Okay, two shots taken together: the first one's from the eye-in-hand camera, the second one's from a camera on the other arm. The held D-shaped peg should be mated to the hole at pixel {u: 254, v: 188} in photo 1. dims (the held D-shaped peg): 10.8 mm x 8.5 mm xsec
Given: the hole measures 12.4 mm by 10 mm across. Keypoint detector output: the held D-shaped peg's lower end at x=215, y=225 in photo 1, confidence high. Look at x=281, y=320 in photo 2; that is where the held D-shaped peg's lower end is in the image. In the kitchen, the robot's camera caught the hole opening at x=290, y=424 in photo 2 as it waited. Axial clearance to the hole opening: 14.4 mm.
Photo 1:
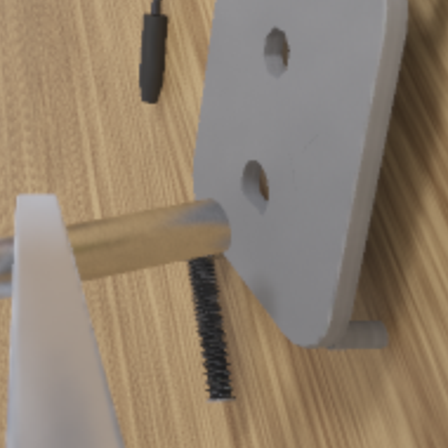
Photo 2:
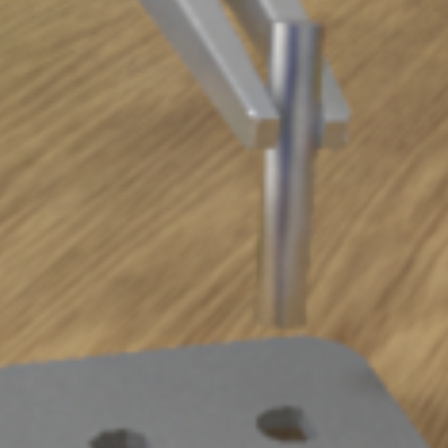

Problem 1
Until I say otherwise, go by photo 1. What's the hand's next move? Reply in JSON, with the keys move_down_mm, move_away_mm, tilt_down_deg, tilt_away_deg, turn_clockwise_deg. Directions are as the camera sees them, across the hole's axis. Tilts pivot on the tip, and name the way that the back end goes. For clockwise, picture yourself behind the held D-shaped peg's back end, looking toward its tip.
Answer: {"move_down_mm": -7.5, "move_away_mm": 10.5, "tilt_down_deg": -9, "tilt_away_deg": 8, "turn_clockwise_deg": 0}
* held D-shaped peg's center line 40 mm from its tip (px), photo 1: x=29, y=262
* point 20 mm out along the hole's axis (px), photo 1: x=167, y=188
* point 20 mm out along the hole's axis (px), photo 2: x=296, y=326
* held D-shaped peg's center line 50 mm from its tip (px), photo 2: x=299, y=50
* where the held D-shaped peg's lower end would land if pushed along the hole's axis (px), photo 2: x=278, y=388
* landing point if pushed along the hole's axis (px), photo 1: x=282, y=225
